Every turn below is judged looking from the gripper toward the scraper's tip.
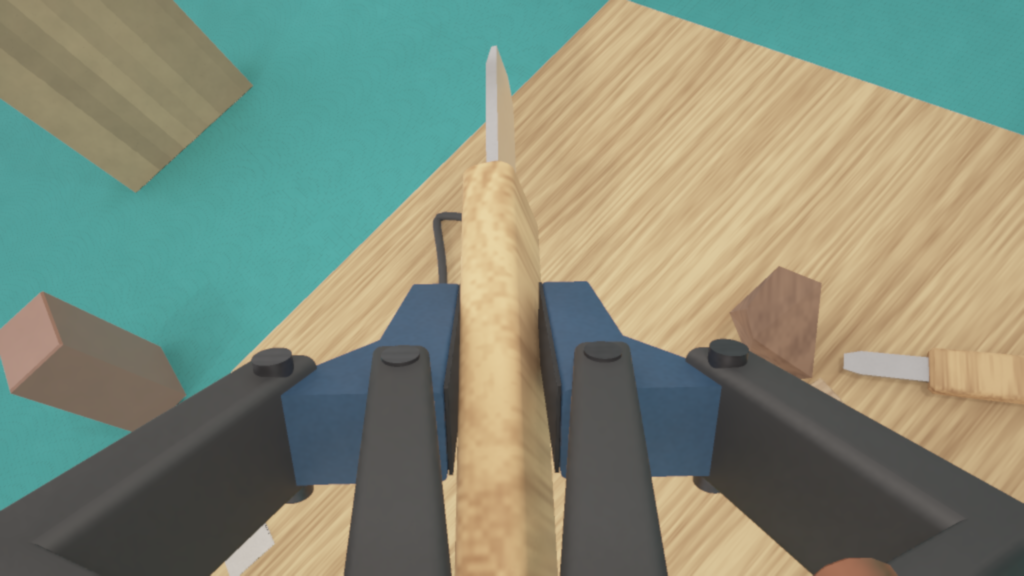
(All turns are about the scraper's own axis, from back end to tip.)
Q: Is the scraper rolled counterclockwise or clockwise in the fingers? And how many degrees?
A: Counterclockwise, 16°
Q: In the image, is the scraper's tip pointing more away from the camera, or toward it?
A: Away
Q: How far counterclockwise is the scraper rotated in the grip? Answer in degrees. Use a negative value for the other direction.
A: 16
